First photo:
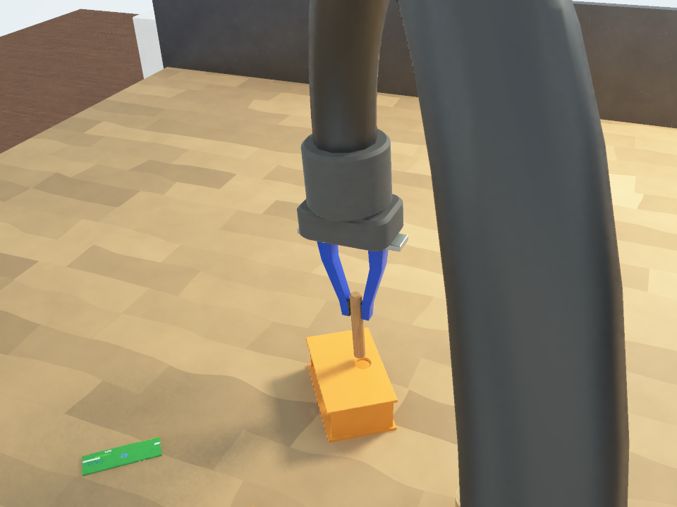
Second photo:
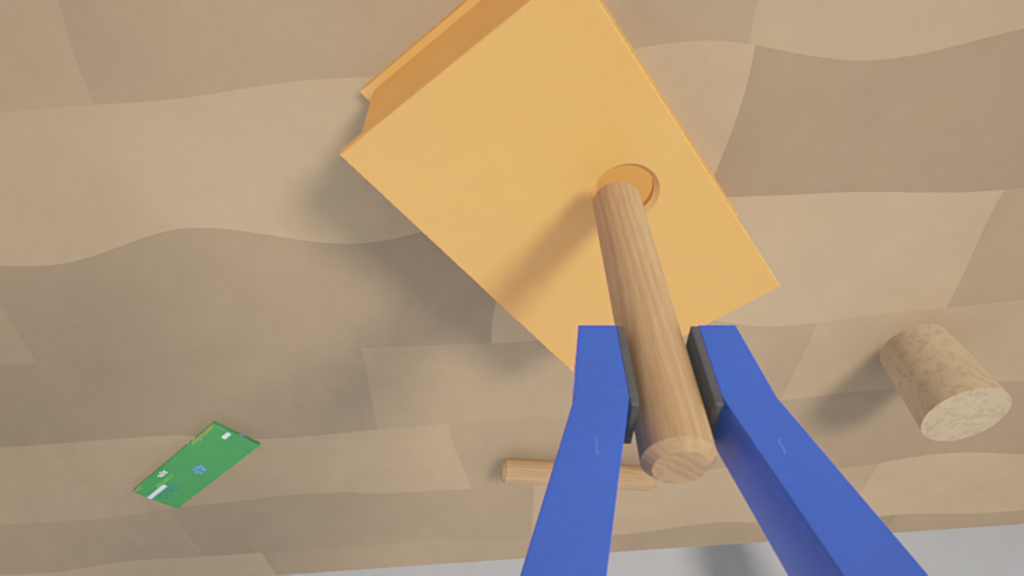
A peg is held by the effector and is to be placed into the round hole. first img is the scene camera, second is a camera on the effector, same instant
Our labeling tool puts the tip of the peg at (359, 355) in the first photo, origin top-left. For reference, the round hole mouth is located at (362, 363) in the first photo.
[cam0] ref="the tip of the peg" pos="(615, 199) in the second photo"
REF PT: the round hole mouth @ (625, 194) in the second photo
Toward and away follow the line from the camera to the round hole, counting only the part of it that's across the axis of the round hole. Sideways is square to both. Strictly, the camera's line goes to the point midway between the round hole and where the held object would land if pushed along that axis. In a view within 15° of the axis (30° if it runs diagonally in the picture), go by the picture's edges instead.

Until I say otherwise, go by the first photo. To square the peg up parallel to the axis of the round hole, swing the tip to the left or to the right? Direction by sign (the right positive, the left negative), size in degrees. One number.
-3
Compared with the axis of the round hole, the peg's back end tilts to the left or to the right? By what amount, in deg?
left, 3°
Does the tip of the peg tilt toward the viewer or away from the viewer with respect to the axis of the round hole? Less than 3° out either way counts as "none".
none
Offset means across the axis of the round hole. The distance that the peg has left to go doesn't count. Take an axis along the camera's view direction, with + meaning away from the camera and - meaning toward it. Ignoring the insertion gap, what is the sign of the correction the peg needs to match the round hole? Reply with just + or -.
-
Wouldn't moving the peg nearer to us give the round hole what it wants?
Yes
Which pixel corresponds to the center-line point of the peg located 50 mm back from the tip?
(357, 316)
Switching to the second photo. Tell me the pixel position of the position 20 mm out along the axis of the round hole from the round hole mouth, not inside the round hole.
(642, 239)
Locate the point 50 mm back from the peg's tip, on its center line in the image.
(650, 343)
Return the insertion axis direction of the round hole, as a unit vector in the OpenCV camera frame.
[-0.05, -0.64, 0.77]
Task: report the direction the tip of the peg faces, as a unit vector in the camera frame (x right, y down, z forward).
[0.00, -0.64, 0.77]
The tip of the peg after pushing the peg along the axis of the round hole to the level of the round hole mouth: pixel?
(611, 185)
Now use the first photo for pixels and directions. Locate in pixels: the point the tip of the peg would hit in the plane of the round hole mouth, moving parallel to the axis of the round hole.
(359, 360)
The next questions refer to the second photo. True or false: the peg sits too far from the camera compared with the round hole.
False
